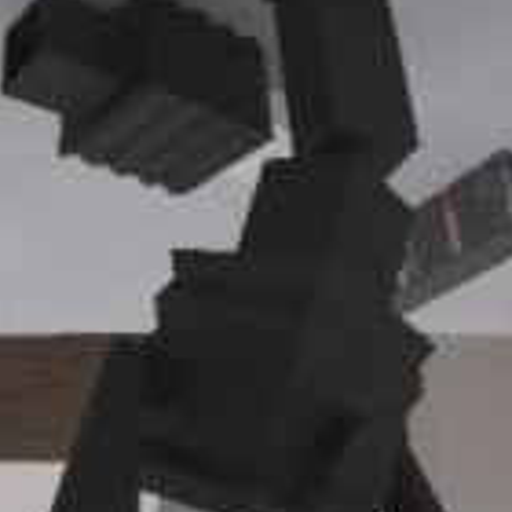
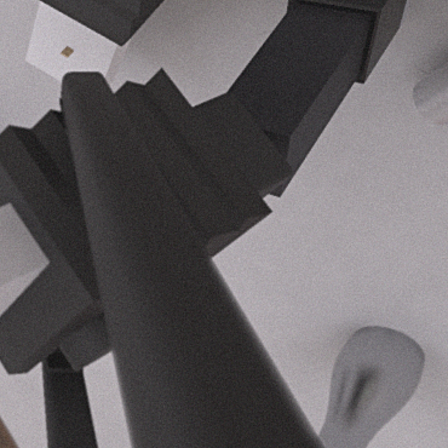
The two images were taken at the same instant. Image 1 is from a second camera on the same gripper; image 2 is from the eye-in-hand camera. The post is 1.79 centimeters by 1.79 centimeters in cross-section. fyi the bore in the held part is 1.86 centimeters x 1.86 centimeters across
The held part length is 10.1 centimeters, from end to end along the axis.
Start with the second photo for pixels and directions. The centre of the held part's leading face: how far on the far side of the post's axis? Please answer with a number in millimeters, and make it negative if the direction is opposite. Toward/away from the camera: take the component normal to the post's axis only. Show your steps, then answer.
The second photo: leading end at [230, 159], post at [244, 157]
The first photo: leading end at [340, 185], post at [356, 160]
Let g be the gap along the axis, d the offset away from the second photo's camera, and s the offset to the right in the second photo
s ≈ -2.3 mm
In the second photo it looks 1.9 mm out along the axis: 0.71 g + 0.7 d + 0.01 s = 1.9
In the first photo it looks -3.6 mm across the axis (right is positive): 0.59 d + 0.81 s = -3.6
Solving: g = 5.6 mm, d = -2.9 mm
So: -2.9
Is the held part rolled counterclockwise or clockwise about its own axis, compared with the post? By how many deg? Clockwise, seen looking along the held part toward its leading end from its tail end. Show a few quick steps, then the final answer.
Across its leading end, its midline runs from [199, 120] to [261, 200]
Matched to the post, that would run from [189, 140] to [274, 180]
So it's rolled about 30° clockwise
So: Clockwise, 30°
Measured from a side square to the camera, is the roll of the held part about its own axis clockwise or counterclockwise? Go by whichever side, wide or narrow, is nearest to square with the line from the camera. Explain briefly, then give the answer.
Across its leading end, its midline runs from [199, 120] to [261, 200]
Square to the camera, that would run from [207, 113] to [252, 205]
So it's rolled about 14° counterclockwise
So: Counterclockwise
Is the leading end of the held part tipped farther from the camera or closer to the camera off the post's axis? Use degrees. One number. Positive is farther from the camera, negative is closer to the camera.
9
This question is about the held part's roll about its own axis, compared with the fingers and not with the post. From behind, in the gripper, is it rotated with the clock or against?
with
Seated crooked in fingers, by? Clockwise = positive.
+30°
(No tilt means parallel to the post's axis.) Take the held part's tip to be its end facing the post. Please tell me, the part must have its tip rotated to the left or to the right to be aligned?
To the left.
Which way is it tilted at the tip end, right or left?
right
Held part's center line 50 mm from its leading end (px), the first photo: [264, 438]
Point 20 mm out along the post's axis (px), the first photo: [368, 254]
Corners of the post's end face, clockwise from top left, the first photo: [336, 127], [420, 146], [373, 190], [294, 175]
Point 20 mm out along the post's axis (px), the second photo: [204, 214]
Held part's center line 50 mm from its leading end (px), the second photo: [61, 239]
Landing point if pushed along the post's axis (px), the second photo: [241, 143]
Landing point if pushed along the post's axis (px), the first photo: [337, 160]
